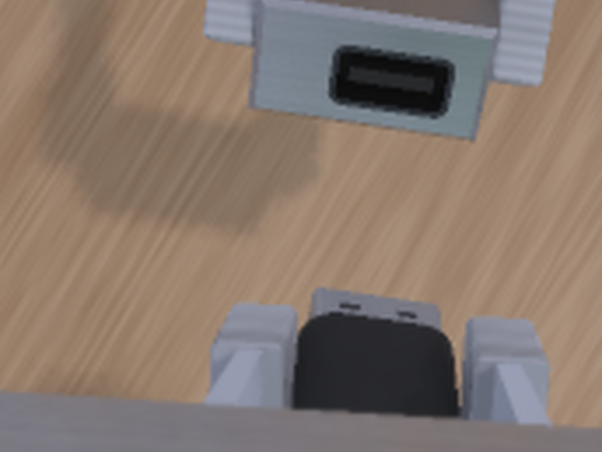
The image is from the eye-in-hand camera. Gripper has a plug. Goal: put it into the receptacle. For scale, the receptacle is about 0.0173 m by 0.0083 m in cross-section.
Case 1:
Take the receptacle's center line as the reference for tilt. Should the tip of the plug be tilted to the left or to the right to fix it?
The tip should be tilted to the right.
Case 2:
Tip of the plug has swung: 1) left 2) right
1
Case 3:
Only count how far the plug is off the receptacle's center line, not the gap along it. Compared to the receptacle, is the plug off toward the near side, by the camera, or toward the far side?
Toward the far side, 9 mm.
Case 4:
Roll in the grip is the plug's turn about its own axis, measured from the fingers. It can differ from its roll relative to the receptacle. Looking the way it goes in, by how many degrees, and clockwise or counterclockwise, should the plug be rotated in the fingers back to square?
It should be rotated 9° counterclockwise back to square.
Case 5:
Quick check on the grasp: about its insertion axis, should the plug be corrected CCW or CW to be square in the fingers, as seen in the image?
CCW
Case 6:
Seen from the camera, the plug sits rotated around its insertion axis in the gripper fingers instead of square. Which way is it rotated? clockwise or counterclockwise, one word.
clockwise
